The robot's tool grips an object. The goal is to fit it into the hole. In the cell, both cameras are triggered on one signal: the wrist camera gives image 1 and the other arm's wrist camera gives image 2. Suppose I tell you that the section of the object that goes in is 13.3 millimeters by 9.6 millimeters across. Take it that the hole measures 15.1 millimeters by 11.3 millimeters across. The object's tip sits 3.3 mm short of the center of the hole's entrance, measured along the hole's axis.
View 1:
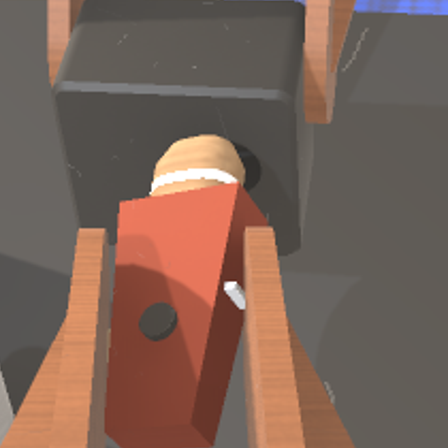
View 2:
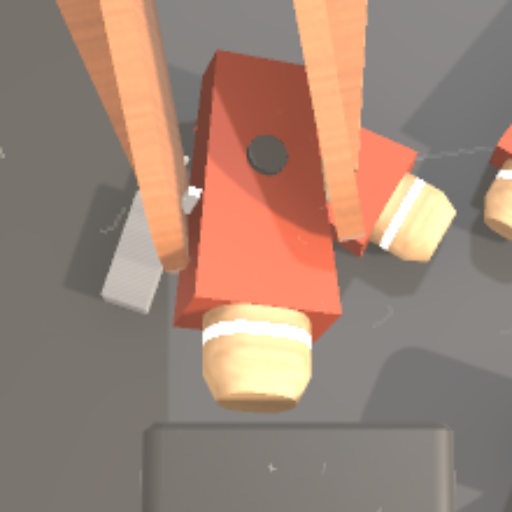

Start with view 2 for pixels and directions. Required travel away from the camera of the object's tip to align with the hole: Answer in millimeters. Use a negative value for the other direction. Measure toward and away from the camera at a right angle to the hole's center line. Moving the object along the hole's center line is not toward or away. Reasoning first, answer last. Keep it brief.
View 2: tip at [256, 403], hole at [255, 437]
View 1: tip at [203, 151], hole at [211, 167]
Let g be the gap along the axis, d the offset away from view 2's camera, and s the offset to the right in view 2
s ≈ 0.1 mm
In view 2 it looks 4.1 mm out along the axis: 0.99 g - 0.12 d = 4.1
In view 1 it looks -2.0 mm out along the axis: 0.7 g + 0.69 d + 0.18 s = -2.0
Solving: g = 3.4 mm, d = -6.3 mm
So: 6.3

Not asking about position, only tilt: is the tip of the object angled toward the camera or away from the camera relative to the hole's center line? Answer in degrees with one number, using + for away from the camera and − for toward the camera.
-10

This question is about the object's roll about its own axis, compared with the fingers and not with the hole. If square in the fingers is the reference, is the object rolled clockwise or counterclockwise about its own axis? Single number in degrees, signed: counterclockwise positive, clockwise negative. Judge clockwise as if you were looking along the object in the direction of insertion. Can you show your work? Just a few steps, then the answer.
Across its tip, its midline runs from [218, 399] to [294, 406]
Square in the fingers, that would run from [217, 405] to [296, 401]
So it's rolled about 26° counterclockwise
So: 26

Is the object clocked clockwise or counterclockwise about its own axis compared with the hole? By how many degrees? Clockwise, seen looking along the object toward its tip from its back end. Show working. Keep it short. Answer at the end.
Across its tip, its midline runs from [218, 399] to [294, 406]
Matched to the hole, that would run from [216, 403] to [296, 402]
So it's rolled about 20° counterclockwise
So: 20° counterclockwise

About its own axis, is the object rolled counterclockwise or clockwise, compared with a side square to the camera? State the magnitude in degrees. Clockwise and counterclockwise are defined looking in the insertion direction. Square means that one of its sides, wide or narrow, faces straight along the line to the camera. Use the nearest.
18° counterclockwise
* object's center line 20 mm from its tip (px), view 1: [184, 268]
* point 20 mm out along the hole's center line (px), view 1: [190, 265]
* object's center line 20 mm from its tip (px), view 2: [256, 251]
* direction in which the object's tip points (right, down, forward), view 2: [0.01, 0.96, -0.29]
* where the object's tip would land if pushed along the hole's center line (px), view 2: [256, 430]
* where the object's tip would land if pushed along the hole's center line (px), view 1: [206, 136]
